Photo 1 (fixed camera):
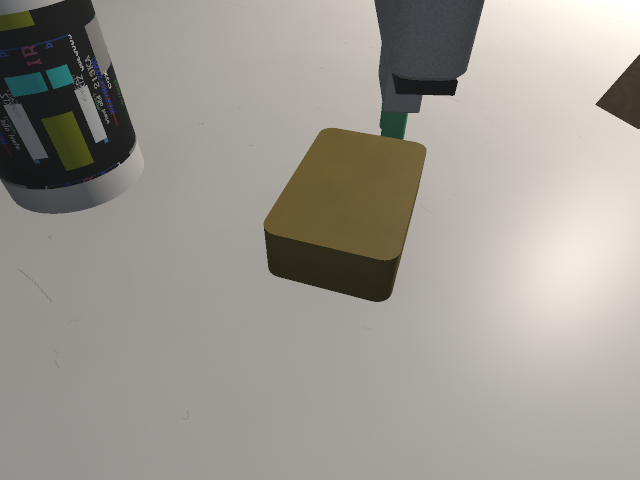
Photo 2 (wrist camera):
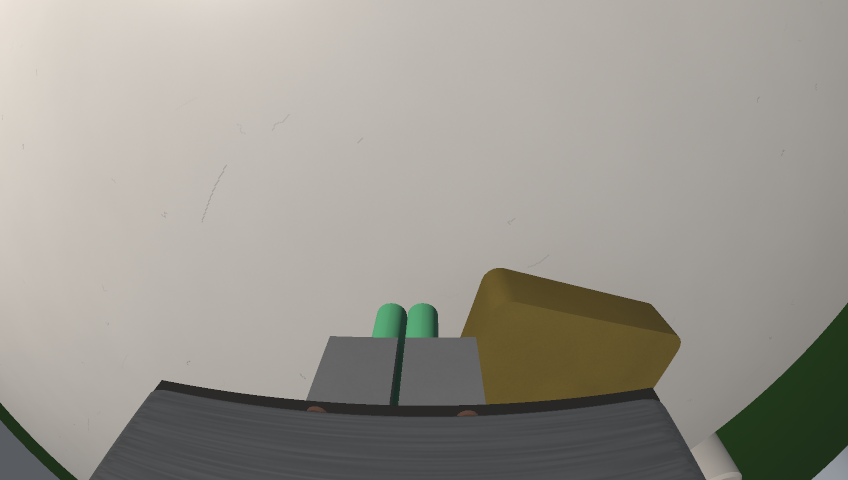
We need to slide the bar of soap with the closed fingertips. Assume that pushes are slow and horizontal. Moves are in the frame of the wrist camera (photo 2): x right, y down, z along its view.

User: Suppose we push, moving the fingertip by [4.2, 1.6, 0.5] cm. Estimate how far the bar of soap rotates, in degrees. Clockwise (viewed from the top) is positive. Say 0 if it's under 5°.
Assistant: 0
